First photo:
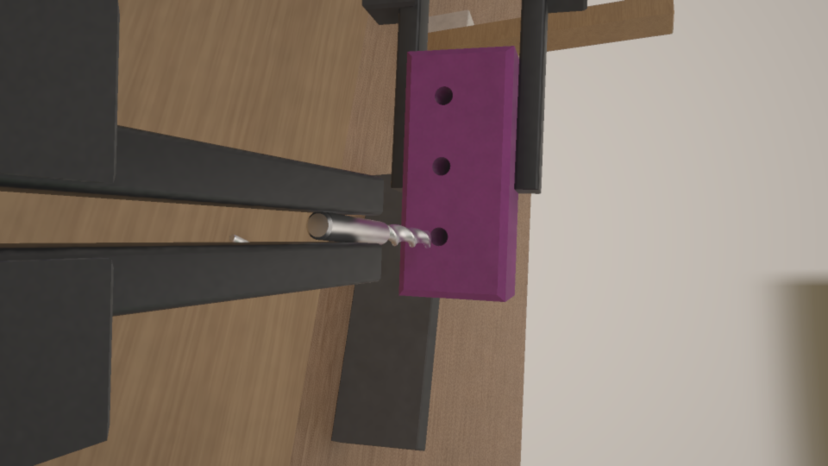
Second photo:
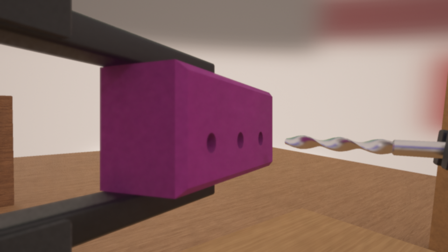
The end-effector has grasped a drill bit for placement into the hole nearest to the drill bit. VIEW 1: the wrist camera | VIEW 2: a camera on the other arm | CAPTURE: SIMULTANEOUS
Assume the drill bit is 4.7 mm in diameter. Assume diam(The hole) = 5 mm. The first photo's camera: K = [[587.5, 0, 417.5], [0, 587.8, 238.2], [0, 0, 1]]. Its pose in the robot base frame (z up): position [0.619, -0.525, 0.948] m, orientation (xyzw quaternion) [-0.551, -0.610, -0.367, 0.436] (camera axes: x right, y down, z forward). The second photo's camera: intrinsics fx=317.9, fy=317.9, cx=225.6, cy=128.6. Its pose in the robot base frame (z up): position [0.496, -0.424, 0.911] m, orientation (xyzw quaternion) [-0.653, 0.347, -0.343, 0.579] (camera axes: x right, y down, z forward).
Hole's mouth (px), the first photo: (438, 236)
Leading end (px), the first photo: (427, 239)
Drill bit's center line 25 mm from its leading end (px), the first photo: (392, 234)
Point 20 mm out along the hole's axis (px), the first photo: (418, 235)
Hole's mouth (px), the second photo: (260, 138)
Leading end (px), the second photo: (286, 141)
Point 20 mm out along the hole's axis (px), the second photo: (318, 139)
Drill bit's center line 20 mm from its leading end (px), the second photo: (348, 144)
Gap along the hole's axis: 9 mm
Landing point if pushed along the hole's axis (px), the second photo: (261, 140)
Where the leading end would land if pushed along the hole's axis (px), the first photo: (435, 239)
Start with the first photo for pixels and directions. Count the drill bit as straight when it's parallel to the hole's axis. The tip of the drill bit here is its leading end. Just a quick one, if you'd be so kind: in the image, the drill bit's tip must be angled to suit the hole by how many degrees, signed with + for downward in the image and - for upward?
-2°
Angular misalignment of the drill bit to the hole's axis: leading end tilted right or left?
Right
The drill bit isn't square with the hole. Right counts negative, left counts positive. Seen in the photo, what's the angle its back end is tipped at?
2°
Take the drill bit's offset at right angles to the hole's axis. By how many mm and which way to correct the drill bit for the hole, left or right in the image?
1 mm right
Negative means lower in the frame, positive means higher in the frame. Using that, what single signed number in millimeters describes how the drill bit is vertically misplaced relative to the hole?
-1 mm
